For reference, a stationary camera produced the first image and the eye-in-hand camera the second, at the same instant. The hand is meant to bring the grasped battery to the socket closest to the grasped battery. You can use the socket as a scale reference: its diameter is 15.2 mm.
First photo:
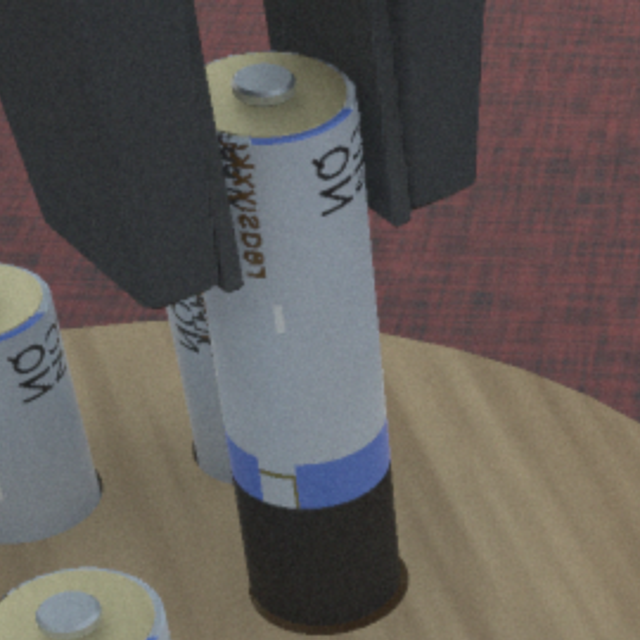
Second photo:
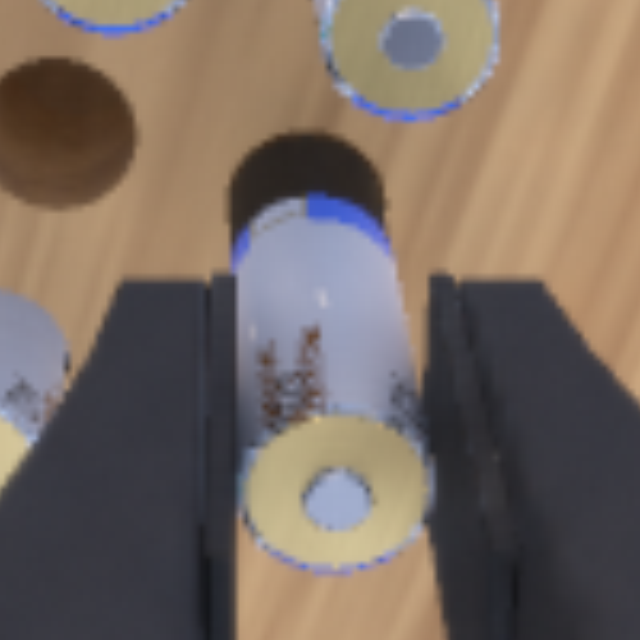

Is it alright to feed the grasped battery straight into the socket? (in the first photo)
Yes. It's lined up and straight, so slide it straight in.
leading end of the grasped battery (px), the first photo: [325, 578]
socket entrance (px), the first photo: [329, 583]
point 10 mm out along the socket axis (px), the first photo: [315, 499]
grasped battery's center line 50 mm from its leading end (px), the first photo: [264, 92]
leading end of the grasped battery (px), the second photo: [304, 204]
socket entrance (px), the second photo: [306, 206]
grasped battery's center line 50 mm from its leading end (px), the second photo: [337, 493]
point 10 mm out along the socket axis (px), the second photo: [309, 247]
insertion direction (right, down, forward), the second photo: [0.02, -0.49, 0.87]
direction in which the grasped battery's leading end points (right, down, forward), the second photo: [0.01, -0.52, 0.85]
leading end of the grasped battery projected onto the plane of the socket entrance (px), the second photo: [304, 202]
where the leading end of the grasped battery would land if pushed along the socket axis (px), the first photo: [326, 582]
